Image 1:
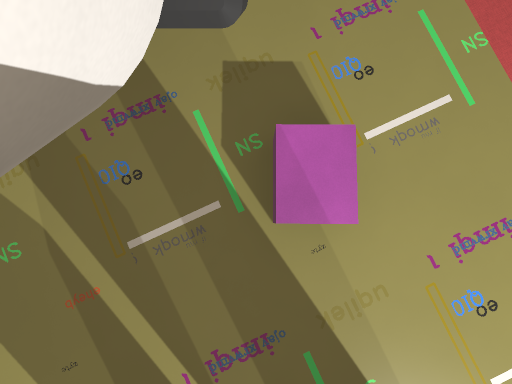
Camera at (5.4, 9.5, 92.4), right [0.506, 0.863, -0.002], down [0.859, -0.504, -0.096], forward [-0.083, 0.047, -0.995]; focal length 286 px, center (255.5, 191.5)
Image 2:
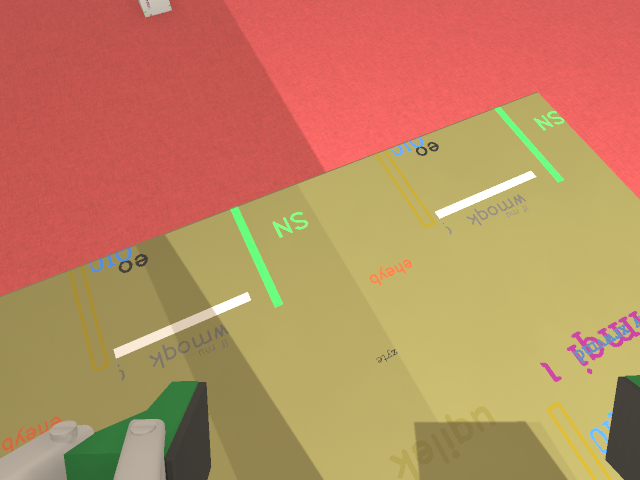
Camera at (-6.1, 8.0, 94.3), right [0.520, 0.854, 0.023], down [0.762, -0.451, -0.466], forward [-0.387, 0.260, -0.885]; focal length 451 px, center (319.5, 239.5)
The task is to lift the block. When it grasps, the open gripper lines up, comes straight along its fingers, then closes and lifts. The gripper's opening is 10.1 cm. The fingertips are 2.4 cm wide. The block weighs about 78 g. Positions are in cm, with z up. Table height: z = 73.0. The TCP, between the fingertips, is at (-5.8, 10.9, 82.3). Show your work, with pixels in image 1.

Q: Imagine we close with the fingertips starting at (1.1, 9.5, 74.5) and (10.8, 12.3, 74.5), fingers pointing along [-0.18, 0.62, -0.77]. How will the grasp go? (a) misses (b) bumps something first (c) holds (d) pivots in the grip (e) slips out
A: Open fingertips: (222, 159) and (341, 271)
Their height above the table: 1.5 cm
Way in: clear.
The fingers overlap it by 1.7 cm from their tips.
They meet a corner or a slope.
That's too steep for friction to hold.
Answer: e
